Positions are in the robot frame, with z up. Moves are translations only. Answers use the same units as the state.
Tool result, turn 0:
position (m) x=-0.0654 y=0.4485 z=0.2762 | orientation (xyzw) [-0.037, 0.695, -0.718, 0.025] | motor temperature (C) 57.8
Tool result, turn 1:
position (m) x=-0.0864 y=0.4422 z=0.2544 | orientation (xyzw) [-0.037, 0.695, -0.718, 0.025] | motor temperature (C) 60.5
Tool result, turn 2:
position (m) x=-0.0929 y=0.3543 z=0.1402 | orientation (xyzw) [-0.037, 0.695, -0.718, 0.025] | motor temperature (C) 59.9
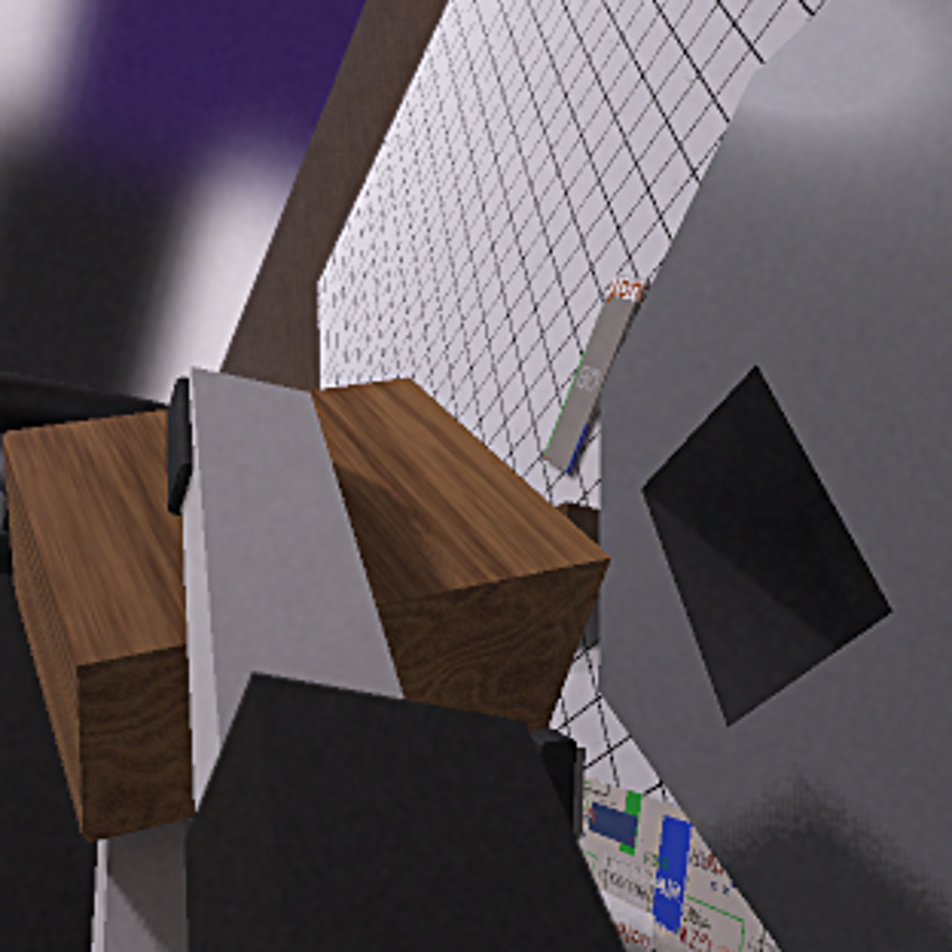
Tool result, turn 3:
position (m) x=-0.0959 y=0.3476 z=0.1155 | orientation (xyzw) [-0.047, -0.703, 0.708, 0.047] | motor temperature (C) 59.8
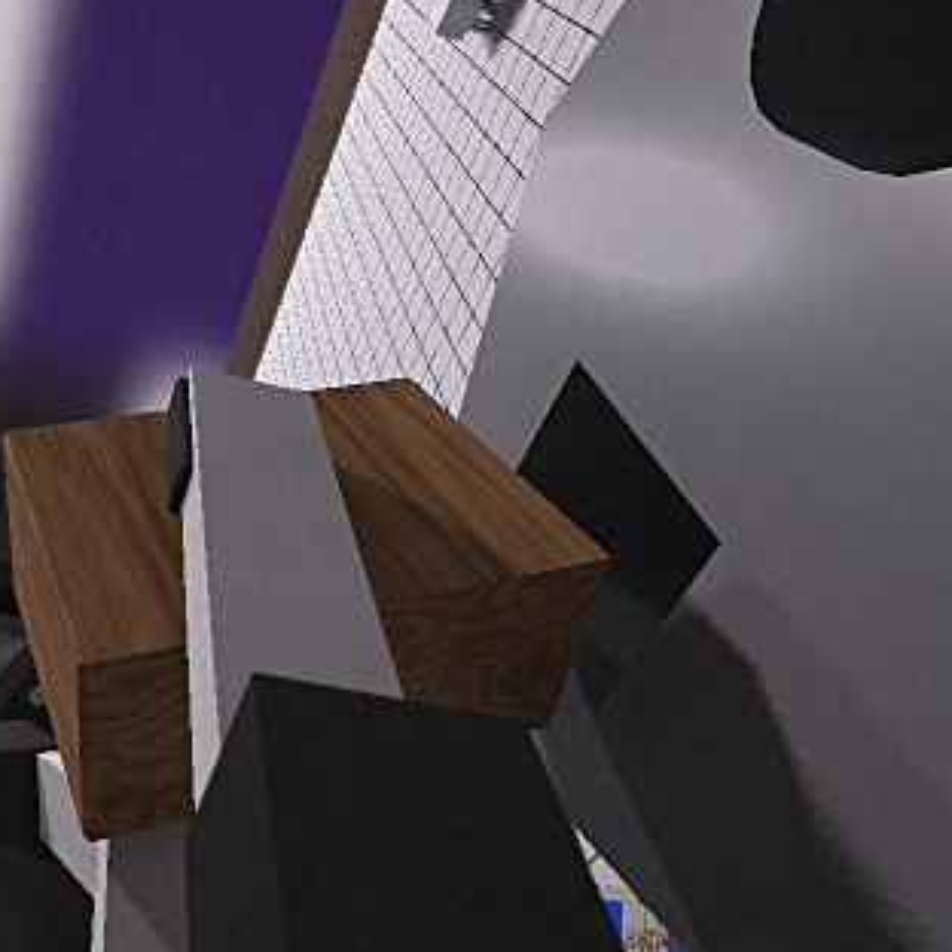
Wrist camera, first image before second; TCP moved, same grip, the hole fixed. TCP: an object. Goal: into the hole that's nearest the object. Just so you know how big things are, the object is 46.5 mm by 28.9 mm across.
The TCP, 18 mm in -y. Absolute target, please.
x=-0.0959 y=0.3296 z=0.1155
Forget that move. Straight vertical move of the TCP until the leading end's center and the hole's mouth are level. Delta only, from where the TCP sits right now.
x=0.0000 y=0.0000 z=-0.0155
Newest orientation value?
[-0.047, -0.703, 0.708, 0.047]
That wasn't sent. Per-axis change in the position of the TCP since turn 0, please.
x=-0.0305 y=-0.1009 z=-0.1607
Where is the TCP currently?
x=-0.0959 y=0.3476 z=0.1155
